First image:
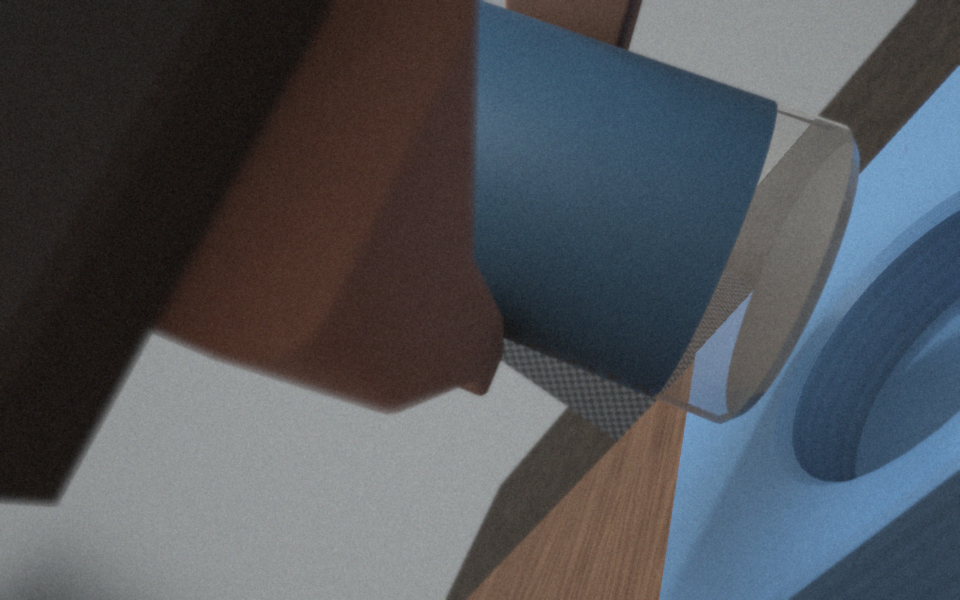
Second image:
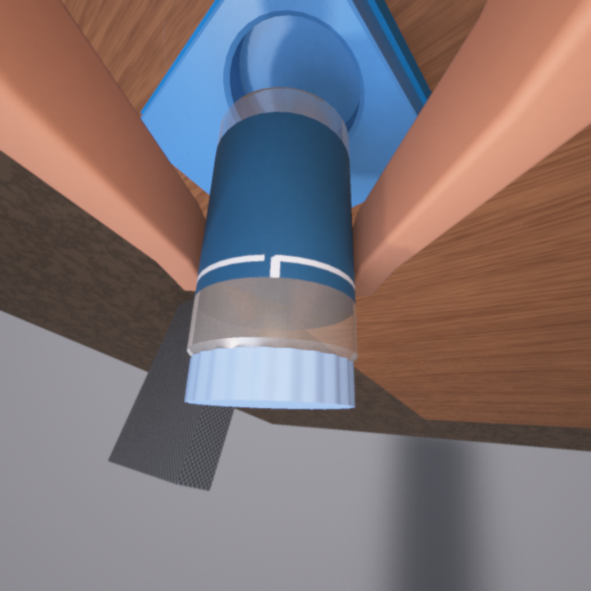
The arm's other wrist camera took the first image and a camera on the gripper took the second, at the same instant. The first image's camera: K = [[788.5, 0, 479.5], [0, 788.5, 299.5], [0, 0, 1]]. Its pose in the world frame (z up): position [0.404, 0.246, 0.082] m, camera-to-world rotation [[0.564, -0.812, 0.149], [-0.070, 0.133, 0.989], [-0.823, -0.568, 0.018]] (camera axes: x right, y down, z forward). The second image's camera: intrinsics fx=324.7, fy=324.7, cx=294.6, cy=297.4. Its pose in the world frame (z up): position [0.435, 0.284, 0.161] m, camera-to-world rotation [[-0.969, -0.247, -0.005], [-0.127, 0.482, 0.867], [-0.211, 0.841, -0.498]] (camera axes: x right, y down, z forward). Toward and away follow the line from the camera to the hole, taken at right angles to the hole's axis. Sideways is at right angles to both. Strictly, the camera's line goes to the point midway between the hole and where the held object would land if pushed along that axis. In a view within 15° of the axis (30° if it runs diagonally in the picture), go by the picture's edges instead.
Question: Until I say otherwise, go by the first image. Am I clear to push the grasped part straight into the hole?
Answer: No. Swing the grasped part's back end 14° toward the top of the picture and 3° toward the viewer, pivoting on its leading end. Shift the grasped part 4.5 mm toward the top of the picture and 7.6 mm toward the viewer. Then slide it straight in.
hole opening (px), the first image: (901, 324)
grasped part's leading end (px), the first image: (785, 281)
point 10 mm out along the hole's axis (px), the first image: (846, 287)
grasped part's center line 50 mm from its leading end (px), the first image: (500, 175)
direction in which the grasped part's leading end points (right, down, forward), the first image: [0.92, 0.37, -0.13]
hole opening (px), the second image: (292, 100)
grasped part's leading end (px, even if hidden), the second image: (284, 144)
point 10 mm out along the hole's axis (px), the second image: (286, 114)
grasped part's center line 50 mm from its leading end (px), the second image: (278, 255)
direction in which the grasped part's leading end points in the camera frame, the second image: [0.03, -0.93, 0.36]
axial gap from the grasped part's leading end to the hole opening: 15.6 mm
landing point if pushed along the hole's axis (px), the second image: (292, 122)
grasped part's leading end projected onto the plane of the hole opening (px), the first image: (865, 336)
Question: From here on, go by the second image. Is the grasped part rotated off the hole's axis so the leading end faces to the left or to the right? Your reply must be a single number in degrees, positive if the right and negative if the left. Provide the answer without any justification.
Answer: -13
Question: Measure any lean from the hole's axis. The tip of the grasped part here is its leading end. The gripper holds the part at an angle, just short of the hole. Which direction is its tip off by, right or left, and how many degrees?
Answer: Left, 13 degrees
